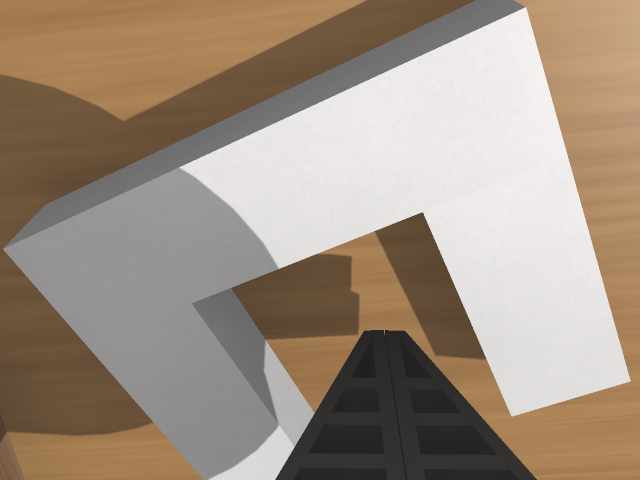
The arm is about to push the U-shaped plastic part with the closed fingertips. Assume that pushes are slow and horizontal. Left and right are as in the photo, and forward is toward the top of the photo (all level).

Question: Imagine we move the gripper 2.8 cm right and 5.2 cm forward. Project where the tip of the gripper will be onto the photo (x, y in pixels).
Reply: [581, 92]

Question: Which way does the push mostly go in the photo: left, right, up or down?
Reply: up

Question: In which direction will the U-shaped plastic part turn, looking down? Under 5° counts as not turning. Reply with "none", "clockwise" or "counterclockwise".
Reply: counterclockwise

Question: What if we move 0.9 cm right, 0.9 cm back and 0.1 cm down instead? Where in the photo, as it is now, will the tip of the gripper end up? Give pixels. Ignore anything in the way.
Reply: [424, 382]
